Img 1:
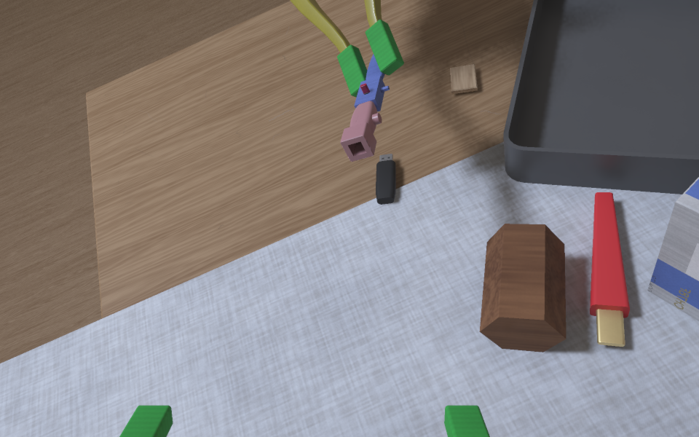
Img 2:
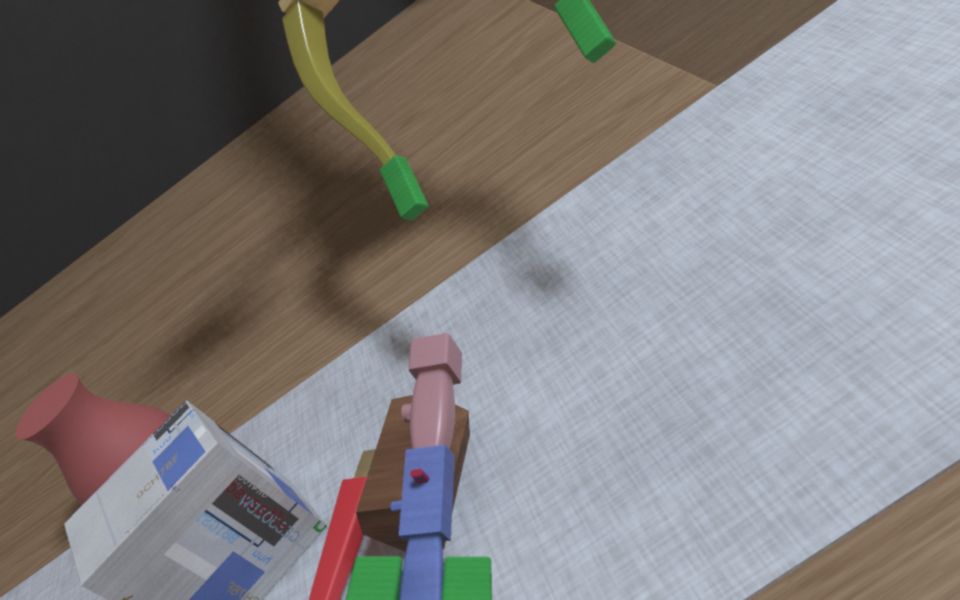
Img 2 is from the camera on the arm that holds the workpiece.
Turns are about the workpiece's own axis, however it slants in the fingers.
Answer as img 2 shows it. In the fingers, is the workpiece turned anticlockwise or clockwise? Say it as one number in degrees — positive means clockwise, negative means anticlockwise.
-19.2
